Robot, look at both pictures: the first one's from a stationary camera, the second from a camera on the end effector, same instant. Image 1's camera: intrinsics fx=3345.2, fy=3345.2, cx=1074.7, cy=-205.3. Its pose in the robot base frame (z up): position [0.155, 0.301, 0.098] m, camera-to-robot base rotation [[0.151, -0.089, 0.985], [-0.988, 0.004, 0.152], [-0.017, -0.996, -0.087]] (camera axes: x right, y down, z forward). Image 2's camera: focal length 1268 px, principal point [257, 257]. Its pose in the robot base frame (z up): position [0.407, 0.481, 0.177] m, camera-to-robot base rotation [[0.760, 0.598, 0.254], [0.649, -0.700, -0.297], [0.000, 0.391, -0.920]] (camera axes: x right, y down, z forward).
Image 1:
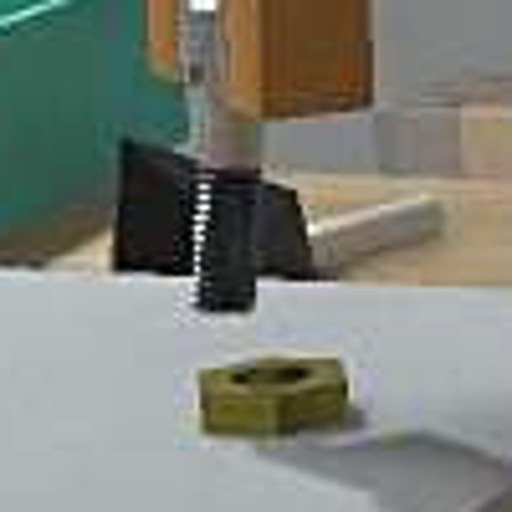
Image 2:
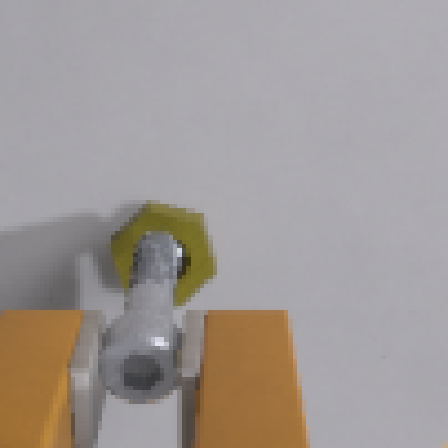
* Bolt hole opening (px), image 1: [272, 375]
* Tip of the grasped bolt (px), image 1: [224, 310]
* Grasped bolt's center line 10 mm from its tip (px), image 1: [229, 200]
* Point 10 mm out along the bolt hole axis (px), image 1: [267, 268]
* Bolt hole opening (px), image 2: [163, 260]
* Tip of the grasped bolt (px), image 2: [157, 251]
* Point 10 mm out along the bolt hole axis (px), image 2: [157, 291]
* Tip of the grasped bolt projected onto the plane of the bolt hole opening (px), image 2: [161, 231]
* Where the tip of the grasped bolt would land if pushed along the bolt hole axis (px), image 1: [226, 383]
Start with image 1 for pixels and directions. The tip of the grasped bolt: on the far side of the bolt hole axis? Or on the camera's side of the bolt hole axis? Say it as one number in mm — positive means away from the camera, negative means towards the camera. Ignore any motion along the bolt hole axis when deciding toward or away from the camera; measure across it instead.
-1
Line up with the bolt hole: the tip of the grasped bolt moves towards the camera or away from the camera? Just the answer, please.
Away
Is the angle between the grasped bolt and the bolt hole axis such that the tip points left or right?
Left
